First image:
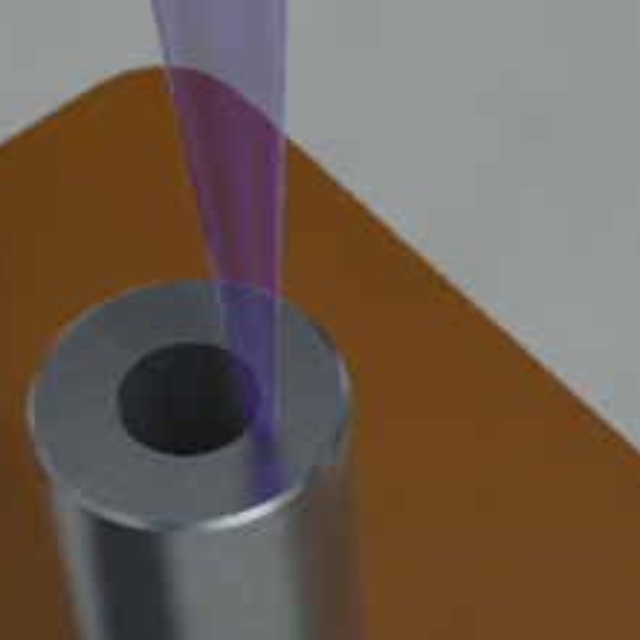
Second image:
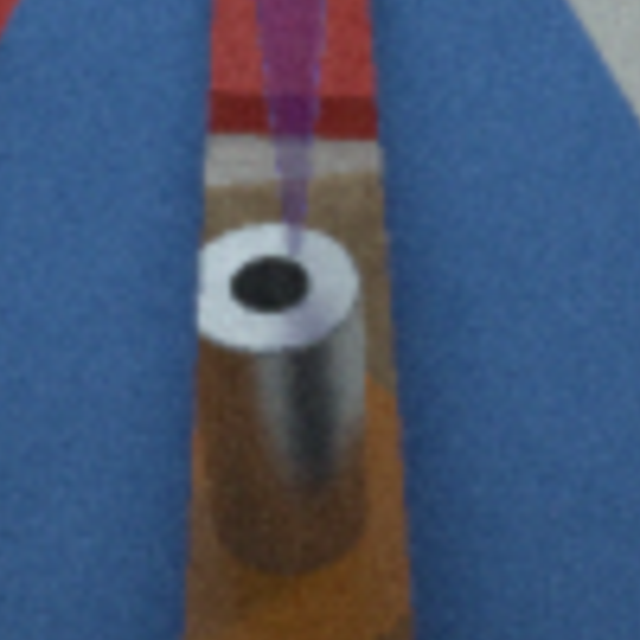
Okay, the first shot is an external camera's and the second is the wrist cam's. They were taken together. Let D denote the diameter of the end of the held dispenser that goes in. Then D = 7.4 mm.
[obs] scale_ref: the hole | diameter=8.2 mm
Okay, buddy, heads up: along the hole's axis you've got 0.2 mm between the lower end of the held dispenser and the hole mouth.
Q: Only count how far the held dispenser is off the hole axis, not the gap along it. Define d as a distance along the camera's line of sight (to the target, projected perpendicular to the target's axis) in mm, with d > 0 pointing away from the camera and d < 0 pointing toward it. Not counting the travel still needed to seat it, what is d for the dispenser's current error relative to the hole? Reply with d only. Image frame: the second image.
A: 4.2
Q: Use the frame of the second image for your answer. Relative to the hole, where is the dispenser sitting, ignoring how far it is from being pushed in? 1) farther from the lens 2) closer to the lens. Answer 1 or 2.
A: 1
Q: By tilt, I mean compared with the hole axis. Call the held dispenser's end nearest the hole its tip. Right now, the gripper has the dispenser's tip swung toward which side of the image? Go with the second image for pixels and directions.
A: Left
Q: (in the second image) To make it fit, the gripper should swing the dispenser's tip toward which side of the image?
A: Right
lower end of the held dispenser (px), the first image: (262, 432)
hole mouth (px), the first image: (188, 399)
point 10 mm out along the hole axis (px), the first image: (174, 283)
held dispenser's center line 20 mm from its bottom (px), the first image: (239, 205)
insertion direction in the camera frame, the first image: [-0.01, 0.56, 0.83]
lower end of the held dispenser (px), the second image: (294, 252)
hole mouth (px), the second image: (270, 284)
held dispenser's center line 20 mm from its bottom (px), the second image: (292, 117)
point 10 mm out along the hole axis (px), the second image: (264, 220)
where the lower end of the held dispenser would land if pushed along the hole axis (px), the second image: (294, 253)
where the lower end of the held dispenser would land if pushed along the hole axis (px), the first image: (262, 434)
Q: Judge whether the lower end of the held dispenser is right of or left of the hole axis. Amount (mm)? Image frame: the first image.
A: 3.9 mm right
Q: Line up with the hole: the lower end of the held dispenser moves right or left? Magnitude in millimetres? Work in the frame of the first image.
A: 3.9 mm left
